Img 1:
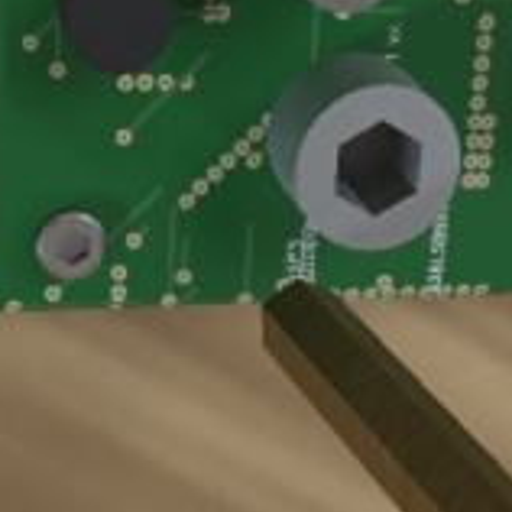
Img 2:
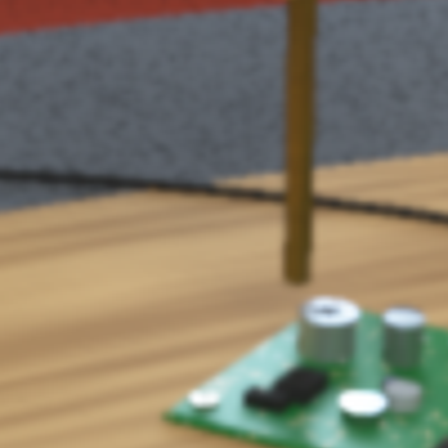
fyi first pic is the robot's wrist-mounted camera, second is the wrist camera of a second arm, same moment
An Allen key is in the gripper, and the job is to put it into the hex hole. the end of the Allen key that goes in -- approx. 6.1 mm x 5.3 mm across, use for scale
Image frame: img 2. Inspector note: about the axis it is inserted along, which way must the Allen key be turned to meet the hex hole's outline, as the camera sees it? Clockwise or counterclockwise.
clockwise

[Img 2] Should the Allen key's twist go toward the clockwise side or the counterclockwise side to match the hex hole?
clockwise

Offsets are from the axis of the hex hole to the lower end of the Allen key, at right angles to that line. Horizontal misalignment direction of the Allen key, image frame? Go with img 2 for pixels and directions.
left

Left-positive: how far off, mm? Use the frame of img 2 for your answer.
6.2 mm

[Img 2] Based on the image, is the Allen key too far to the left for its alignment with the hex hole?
Yes

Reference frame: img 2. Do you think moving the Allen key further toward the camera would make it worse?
No

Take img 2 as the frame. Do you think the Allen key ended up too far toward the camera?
No

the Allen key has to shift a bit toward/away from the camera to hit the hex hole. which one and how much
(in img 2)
toward, 9.1 mm

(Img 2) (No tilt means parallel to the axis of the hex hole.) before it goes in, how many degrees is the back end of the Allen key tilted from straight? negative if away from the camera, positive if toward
+4°

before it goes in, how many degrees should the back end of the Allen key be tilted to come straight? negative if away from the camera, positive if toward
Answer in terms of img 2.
-4°

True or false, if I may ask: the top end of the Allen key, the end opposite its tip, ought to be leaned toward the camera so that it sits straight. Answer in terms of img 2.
False
